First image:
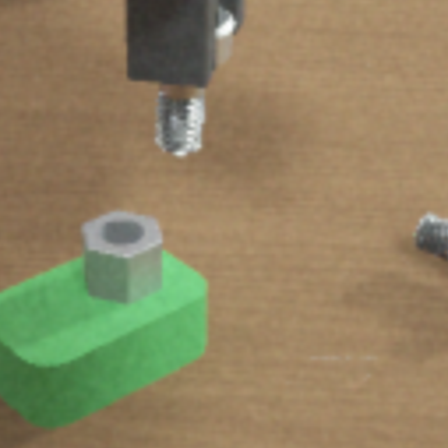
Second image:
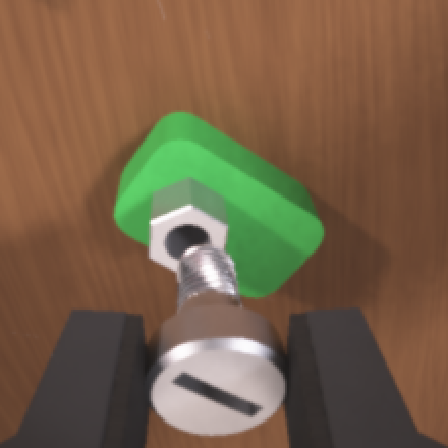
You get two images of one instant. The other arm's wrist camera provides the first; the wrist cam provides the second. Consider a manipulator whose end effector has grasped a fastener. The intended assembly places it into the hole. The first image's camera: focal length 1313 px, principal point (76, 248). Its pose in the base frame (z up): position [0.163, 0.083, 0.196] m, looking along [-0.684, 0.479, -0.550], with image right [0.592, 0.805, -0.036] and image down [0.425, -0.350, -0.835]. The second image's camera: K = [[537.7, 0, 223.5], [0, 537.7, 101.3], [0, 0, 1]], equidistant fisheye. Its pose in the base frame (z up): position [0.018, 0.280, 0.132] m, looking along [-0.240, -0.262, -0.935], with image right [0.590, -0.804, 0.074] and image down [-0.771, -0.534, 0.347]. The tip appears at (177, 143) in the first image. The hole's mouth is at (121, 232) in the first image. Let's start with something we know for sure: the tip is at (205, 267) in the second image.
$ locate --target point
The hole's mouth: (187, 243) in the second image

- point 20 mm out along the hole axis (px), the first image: (120, 156)

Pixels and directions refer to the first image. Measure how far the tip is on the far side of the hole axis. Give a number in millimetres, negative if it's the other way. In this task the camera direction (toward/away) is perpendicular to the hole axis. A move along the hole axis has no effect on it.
-6.6
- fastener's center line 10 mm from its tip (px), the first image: (180, 102)
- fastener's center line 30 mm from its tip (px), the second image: (218, 396)

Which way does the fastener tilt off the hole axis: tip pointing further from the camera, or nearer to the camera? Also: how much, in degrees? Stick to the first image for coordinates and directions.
further, 1.5°

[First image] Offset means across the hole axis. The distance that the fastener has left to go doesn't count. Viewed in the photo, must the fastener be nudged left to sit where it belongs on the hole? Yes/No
Yes

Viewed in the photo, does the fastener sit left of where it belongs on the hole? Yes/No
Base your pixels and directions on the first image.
No
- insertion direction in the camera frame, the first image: [0.04, 0.83, 0.55]
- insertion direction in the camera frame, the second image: [-0.07, -0.35, 0.93]
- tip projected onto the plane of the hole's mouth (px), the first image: (177, 247)
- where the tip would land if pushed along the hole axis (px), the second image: (200, 190)
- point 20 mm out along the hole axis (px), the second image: (189, 301)
